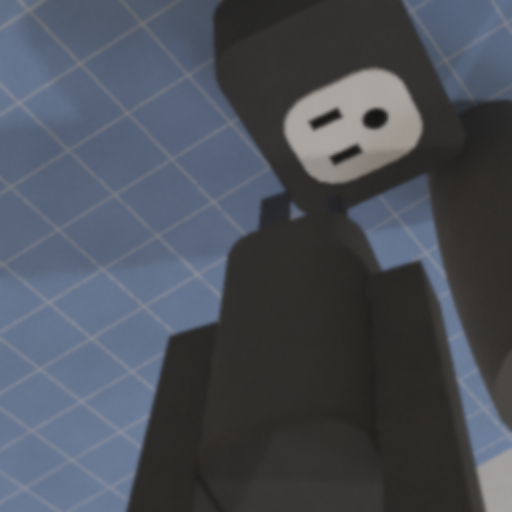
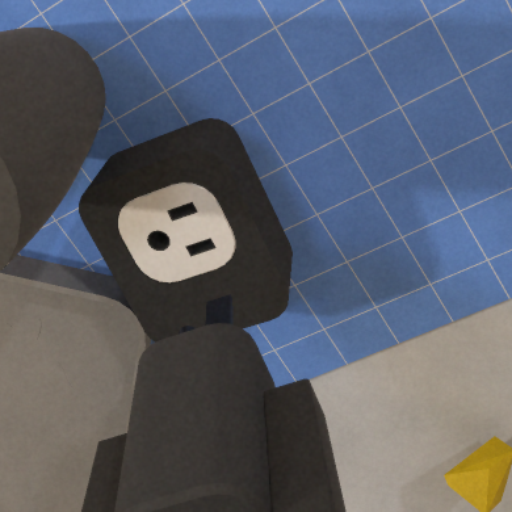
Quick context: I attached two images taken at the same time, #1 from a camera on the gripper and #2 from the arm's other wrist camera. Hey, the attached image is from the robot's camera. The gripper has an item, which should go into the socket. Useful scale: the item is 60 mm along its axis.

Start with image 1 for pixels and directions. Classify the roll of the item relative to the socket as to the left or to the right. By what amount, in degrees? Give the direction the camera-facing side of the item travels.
Right, 4°
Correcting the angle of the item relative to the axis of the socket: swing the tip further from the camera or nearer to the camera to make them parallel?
Nearer
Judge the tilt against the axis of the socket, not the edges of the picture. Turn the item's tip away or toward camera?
toward
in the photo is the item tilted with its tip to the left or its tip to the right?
right
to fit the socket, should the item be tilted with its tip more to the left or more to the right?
left
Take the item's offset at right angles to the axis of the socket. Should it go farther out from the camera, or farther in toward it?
Farther out from the camera, 8 mm.
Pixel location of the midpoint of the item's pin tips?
(310, 211)
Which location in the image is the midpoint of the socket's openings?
(354, 128)
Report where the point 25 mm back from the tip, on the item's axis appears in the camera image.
(308, 304)
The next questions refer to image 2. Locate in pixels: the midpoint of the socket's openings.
(176, 234)
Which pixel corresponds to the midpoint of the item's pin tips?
(209, 325)
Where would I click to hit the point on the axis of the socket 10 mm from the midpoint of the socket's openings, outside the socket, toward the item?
(168, 252)
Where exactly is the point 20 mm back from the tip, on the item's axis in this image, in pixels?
(208, 384)
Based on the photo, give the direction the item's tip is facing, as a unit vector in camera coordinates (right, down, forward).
[-0.02, -0.38, 0.92]
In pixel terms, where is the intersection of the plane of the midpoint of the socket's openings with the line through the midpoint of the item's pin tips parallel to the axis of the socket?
(227, 253)
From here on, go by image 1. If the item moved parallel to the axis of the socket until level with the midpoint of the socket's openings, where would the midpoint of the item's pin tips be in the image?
(293, 116)
